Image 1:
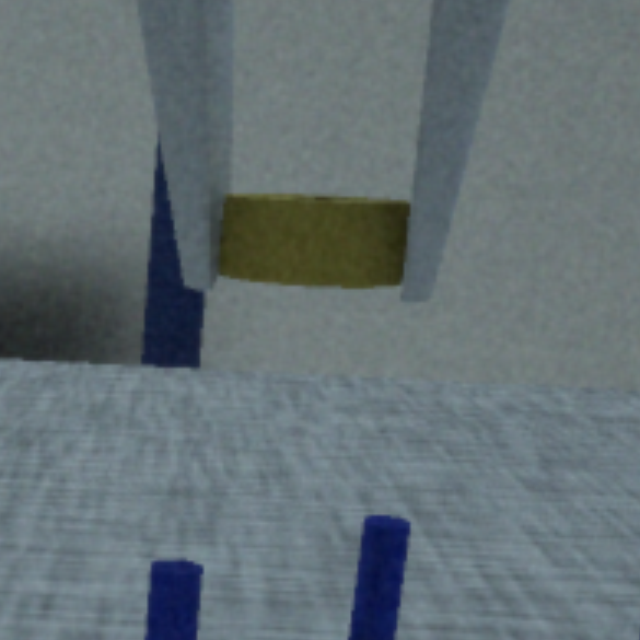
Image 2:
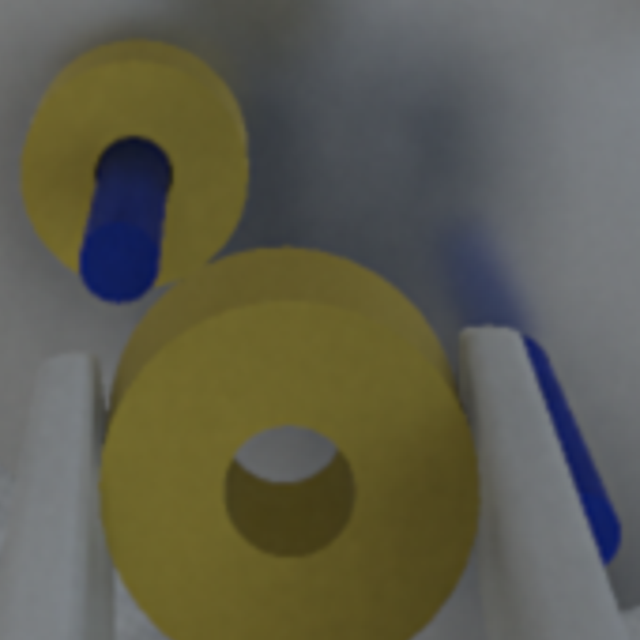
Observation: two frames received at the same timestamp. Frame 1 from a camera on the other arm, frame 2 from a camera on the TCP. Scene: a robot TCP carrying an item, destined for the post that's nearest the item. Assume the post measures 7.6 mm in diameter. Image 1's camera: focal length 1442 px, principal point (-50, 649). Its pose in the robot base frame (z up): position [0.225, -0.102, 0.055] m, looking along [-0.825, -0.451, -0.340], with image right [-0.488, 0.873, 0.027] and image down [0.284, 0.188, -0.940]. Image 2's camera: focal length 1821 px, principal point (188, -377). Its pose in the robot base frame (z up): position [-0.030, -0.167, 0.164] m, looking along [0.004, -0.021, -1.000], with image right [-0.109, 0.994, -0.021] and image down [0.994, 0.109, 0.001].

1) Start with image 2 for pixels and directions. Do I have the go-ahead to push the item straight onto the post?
Not yet. Move the item 13.8 mm left and 4.4 mm to the far side. Then slide it straight on.
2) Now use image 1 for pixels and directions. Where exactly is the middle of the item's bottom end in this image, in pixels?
(309, 278)
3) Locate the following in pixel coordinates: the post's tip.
(176, 566)
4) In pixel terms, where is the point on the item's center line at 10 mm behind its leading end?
(318, 201)
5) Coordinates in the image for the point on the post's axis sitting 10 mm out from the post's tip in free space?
(182, 499)
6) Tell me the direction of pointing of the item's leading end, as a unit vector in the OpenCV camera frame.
[-0.03, 0.94, 0.34]
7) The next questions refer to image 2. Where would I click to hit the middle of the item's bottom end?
(283, 421)
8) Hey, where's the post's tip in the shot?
(119, 263)
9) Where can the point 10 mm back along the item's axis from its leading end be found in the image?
(289, 489)
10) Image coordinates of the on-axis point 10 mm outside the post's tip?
(112, 303)
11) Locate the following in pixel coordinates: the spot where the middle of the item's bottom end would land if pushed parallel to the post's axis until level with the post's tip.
(269, 224)
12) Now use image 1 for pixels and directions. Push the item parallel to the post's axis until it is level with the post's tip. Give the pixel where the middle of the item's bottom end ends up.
(277, 572)
